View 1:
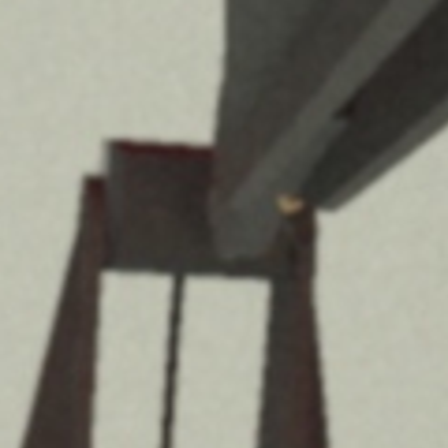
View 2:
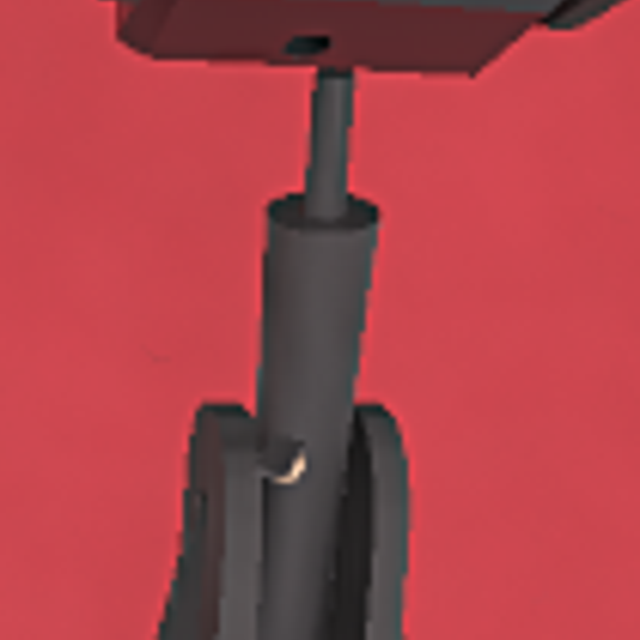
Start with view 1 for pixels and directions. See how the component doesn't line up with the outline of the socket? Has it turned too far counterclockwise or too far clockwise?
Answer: counterclockwise
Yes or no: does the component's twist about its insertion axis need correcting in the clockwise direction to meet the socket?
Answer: Yes
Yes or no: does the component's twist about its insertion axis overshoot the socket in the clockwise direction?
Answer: No
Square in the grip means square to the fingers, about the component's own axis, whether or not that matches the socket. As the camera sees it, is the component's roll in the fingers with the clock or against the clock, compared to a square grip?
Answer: against the clock
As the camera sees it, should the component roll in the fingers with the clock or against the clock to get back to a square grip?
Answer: with the clock
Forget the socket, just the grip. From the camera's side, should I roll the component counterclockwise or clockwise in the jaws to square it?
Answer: clockwise
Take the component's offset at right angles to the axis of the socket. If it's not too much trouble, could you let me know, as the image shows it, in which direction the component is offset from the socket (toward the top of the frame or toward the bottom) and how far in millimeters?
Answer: Toward the bottom of the frame, 9 mm
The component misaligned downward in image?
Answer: Yes
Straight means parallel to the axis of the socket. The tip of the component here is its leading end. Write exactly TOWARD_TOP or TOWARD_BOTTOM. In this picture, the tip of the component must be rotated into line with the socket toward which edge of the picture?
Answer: TOWARD_TOP
